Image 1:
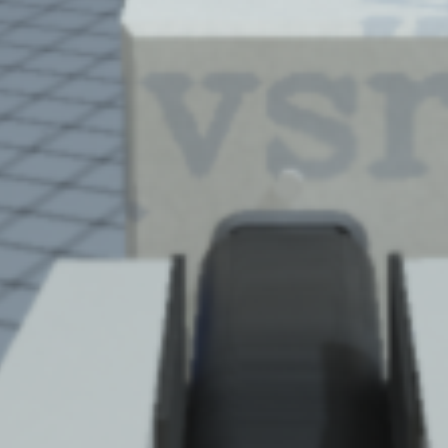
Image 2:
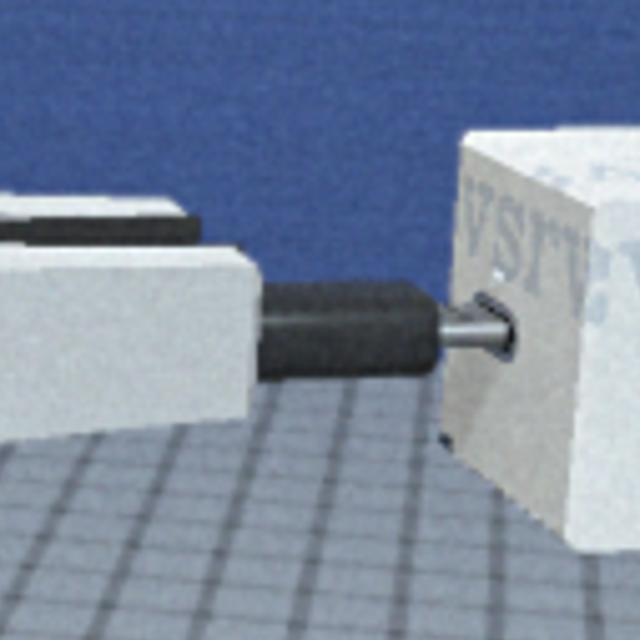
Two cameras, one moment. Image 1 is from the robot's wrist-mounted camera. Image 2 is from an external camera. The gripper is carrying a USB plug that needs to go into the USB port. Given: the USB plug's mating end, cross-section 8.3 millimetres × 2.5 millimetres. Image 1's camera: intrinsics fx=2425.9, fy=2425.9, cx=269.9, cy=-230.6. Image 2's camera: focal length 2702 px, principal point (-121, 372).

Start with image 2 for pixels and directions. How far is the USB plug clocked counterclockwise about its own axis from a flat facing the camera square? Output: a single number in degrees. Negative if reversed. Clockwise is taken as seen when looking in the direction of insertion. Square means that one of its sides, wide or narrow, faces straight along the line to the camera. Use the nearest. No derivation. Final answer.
-15
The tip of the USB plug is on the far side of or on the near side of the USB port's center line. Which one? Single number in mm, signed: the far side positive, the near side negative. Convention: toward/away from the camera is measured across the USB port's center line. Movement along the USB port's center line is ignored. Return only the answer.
0.1
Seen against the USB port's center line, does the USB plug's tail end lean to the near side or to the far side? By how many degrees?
0°
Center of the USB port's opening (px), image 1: (289, 245)
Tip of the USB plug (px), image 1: (286, 244)
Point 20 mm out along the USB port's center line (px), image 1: (290, 365)
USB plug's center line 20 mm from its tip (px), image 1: (287, 363)
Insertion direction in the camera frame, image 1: [0.00, -0.17, 0.99]
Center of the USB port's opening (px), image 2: (493, 326)
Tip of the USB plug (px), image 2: (491, 324)
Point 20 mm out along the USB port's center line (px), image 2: (283, 333)
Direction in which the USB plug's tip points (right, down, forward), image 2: [0.98, -0.03, 0.18]
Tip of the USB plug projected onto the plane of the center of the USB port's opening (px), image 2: (493, 324)
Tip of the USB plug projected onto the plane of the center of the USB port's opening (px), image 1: (286, 243)
